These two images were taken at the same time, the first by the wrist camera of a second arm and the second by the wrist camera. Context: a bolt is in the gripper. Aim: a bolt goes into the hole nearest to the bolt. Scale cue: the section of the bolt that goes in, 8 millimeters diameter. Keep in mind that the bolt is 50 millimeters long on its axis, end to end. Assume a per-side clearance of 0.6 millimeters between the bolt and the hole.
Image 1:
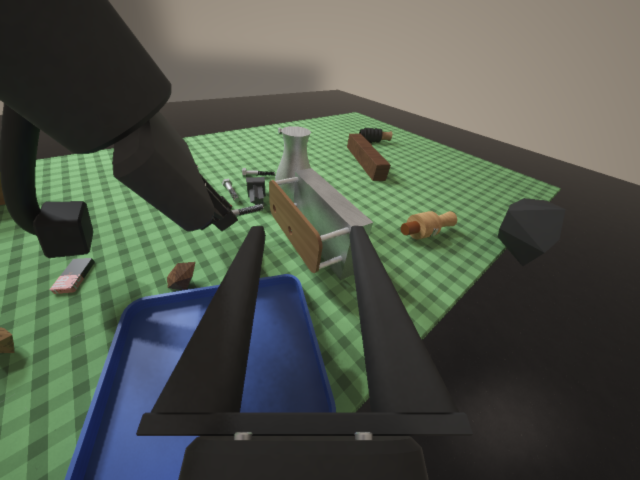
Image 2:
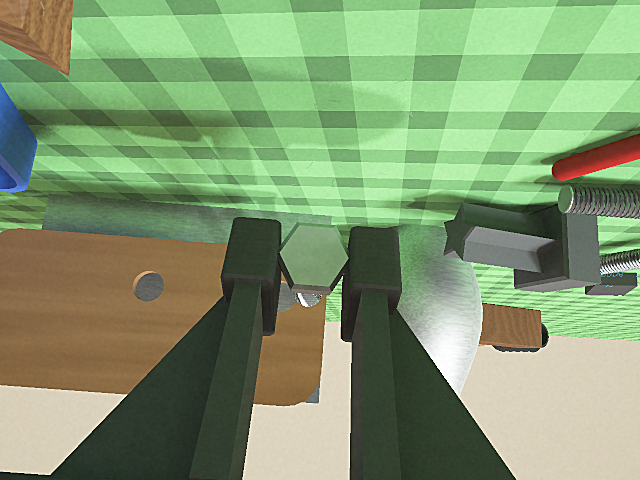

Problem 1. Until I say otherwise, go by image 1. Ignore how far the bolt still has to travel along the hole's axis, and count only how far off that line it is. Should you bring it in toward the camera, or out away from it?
In toward the camera
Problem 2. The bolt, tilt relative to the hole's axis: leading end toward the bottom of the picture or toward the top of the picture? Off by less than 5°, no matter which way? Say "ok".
ok
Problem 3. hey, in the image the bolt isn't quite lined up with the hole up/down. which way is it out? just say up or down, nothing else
up
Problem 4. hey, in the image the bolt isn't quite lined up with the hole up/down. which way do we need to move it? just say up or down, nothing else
down
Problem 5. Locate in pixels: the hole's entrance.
[274, 208]
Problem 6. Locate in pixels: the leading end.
[262, 207]
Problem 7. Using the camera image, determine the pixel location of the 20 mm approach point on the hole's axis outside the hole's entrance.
[256, 213]
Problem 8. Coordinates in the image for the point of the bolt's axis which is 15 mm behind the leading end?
[248, 210]
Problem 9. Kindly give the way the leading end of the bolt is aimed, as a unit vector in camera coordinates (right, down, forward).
[0.88, -0.26, 0.40]
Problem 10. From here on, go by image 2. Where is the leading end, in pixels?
[307, 292]
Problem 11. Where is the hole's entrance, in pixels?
[281, 296]
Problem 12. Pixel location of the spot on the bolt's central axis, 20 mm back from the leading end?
[309, 281]
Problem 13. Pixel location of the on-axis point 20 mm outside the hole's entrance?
[277, 286]
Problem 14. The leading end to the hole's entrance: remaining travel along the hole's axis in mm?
10.5 mm
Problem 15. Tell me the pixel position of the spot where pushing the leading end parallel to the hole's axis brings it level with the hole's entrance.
[307, 297]
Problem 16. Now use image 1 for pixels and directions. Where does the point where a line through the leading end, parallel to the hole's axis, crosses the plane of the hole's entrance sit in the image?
[271, 205]
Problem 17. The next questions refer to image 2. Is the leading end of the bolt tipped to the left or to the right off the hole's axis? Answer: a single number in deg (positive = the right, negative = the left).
-1
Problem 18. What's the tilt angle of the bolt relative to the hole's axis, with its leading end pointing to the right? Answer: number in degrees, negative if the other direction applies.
-1
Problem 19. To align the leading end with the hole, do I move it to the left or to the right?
Left
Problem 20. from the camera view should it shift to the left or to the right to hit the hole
to the left
